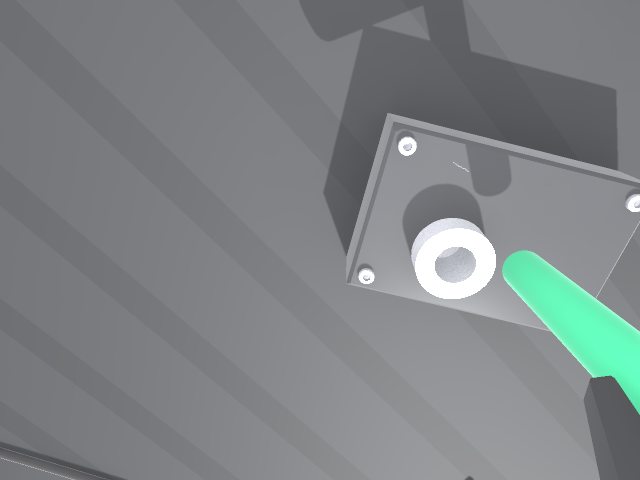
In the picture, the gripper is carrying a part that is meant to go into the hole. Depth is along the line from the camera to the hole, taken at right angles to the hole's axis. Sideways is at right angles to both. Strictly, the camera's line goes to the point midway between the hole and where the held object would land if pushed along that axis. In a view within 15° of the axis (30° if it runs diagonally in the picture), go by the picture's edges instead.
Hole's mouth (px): (455, 265)
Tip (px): (522, 269)
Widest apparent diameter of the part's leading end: 42 px
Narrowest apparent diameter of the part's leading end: 37 px
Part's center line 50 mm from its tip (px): (638, 375)
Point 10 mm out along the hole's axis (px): (463, 281)
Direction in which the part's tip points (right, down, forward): [0.09, -0.24, 0.97]
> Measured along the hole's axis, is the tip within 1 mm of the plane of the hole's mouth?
No
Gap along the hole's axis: 7 mm
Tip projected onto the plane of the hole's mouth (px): (512, 257)
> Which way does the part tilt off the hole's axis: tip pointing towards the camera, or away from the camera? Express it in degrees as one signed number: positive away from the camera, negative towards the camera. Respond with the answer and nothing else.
7.8
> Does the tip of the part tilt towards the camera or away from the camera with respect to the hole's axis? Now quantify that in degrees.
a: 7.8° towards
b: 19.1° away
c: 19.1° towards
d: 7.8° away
d
